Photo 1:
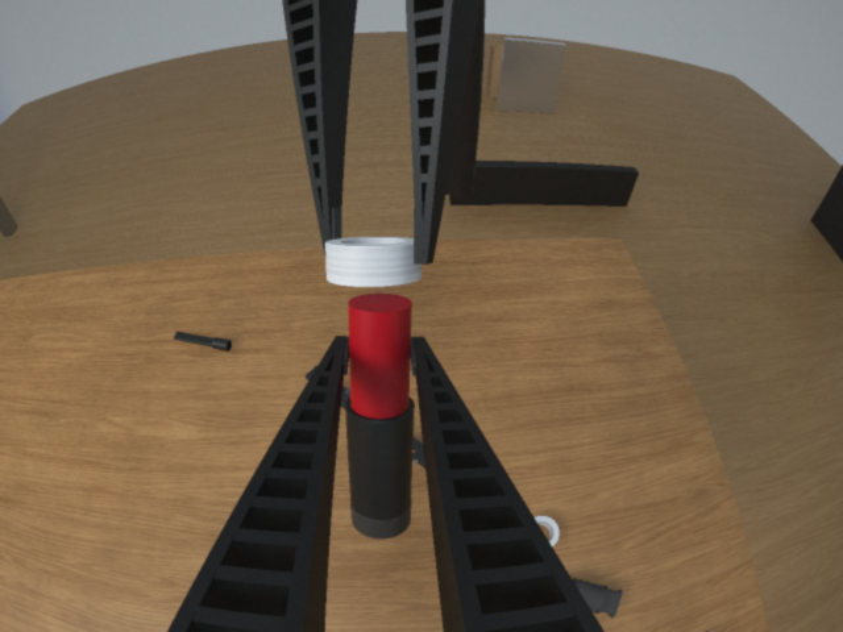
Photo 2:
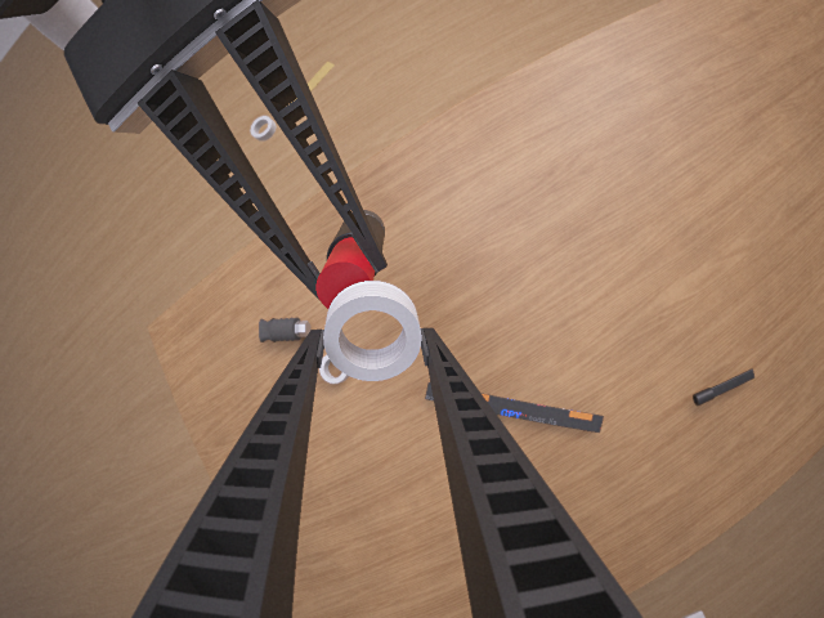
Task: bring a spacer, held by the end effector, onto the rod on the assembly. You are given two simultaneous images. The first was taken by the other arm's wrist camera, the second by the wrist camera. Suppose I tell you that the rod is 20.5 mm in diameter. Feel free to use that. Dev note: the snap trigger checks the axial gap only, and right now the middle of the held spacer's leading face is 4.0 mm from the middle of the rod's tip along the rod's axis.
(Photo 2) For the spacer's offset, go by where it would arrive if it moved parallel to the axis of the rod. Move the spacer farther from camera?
No
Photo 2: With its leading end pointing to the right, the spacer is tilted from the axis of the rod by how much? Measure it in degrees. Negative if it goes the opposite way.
-3.8
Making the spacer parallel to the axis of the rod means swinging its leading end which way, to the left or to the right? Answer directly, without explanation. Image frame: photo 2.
right
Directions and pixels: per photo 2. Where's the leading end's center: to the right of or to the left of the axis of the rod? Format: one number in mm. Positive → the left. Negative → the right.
-13
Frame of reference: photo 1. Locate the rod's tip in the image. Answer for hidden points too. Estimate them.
(380, 302)
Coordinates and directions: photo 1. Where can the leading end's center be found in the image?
(373, 277)
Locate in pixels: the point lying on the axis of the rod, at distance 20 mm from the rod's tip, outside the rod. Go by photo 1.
(380, 240)
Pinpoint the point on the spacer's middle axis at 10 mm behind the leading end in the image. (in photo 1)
(373, 249)
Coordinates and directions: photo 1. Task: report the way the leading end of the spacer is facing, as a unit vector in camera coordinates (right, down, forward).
[0.00, 0.97, 0.25]
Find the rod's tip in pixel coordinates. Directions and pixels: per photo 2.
(343, 288)
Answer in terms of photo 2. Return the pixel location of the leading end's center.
(372, 323)
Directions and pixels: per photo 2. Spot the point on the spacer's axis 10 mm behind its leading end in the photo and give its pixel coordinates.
(372, 336)
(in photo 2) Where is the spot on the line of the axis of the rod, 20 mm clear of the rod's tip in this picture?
(336, 310)
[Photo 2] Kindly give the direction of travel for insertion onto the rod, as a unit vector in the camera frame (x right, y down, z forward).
[-0.02, -0.38, 0.93]
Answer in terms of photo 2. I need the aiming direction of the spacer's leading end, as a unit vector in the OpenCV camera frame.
[-0.08, -0.42, 0.90]
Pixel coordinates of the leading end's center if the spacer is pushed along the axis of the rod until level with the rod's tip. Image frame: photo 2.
(372, 318)
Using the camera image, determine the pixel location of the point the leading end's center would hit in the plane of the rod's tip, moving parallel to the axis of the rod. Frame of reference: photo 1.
(373, 289)
